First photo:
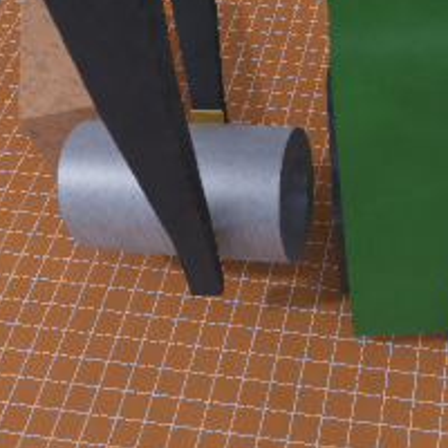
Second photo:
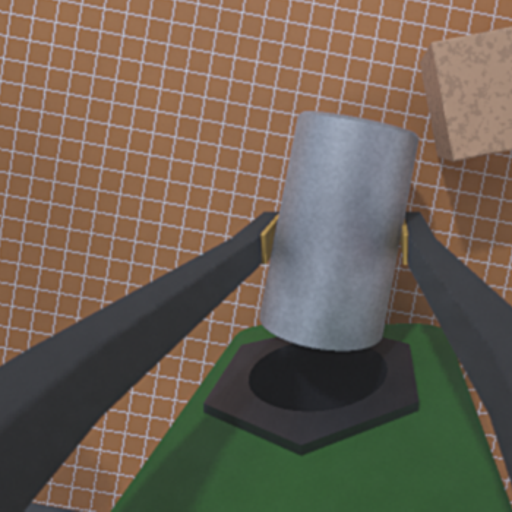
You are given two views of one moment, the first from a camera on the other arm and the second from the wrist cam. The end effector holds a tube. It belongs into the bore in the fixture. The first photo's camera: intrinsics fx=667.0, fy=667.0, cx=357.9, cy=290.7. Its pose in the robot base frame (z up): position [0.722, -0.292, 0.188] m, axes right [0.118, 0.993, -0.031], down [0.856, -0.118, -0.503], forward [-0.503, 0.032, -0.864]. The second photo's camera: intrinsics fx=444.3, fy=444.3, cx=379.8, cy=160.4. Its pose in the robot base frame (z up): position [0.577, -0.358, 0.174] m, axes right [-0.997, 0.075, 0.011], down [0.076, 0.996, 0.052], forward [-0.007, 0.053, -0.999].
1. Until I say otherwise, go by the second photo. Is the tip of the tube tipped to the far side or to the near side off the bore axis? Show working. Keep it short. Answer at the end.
If it were straight, the tube would be seen about 67° from end-on
It's seen about 70° from end-on
Its tail end leans 70 - 67 = 3° to the far side, so its tip points to the near side
Final answer: near side
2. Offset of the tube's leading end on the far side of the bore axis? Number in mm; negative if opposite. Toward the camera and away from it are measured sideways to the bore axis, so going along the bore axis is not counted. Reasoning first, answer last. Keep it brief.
The second photo: tip at [321, 322], bore at [319, 369]
The first photo: tip at [297, 196], bore at [334, 176]
Let g be the gap along the axis, d the offset away from the second photo's camera, and s the offset to the right in the second photo
s ≈ 0.9 mm
In the second photo it looks 13.5 mm out along the axis: 0.88 g + 0.47 d = 13.5
In the first photo it looks 5.0 mm across the axis (down is positive): 0.74 d - 0.68 s = 5.0
Solving: g = 11.3 mm, d = 7.6 mm
Final answer: 7.6
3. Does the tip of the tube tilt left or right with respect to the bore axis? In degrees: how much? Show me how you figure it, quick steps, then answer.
Tip at [321, 322]
50 mm back along its center line: [351, 168]
If it were straight, that would be at [320, 166]
The difference has a component of 30.8 px right
At about 3.16 px/mm, that's 30.8 / 3.16 = 9.7 mm
Its tail end leans asin(9.7 / 50) = 11° that way, so its tip points left
Final answer: left, 11 degrees
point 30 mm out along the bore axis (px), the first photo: [228, 182]
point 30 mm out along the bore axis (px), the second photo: [318, 272]
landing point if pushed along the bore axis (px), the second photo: [322, 357]
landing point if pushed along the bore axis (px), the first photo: [336, 194]
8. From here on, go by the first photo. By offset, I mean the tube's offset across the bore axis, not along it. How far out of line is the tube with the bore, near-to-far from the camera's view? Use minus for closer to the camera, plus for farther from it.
+5.9 mm
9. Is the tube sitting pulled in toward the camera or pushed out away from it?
Pushed out away from the camera, 5.9 mm.
